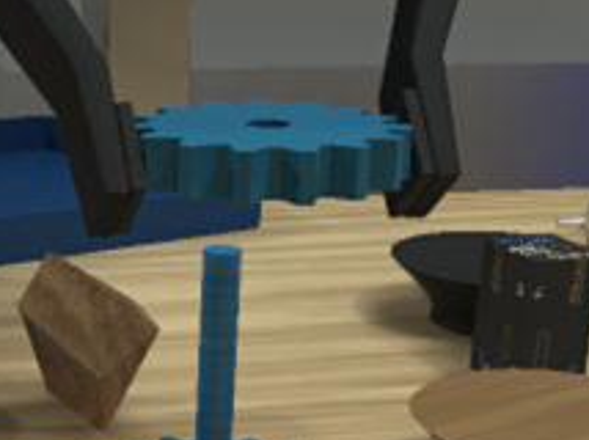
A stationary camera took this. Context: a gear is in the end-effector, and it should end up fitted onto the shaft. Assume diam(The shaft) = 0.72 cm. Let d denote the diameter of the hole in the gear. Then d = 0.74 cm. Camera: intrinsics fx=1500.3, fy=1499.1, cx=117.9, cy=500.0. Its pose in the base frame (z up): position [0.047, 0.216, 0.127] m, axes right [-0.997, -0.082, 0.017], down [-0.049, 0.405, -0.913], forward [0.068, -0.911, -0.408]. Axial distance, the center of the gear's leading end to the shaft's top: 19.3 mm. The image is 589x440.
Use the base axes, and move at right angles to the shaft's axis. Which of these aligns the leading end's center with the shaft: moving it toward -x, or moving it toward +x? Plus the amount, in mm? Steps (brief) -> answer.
Move to the right ≈ -6.6 mm, along [-1.00, 0.01, 0.00]
Move further from the camera ≈ 25.5 mm, along [-0.01, -1.00, 0.00]
x: -6.6 × -1.0 + 25.5 × -0.01 = 6.3 mm
Final answer: +x, 6.3 mm
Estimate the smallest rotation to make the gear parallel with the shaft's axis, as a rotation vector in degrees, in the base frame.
[0, -1, 0]
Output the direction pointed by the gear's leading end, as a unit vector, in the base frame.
[-0.02, -0.01, -1.00]
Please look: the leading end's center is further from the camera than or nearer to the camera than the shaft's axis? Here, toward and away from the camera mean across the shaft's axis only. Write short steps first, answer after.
Leading end at [265, 173], shaft at [222, 249]
Gap along the axis ≈ 19.3 mm
Pushed straight on, it lands at [258, 289]
Its miss has a component of 38.6 px nearer to the camera
Scale that way ≈ 1.52 px/mm
Offset = 38.6 / 1.52 = 25.4 mm
Final answer: Nearer
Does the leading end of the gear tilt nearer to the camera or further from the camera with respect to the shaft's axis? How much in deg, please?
0°
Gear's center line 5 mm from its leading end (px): [266, 142]
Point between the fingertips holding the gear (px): [274, 206]
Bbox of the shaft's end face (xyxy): [202, 244, 241, 254]
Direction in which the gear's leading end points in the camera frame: [0.00, 0.91, 0.41]
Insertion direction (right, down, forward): [-0.02, 0.91, 0.41]
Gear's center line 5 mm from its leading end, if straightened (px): [267, 142]
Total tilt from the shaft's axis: 1°
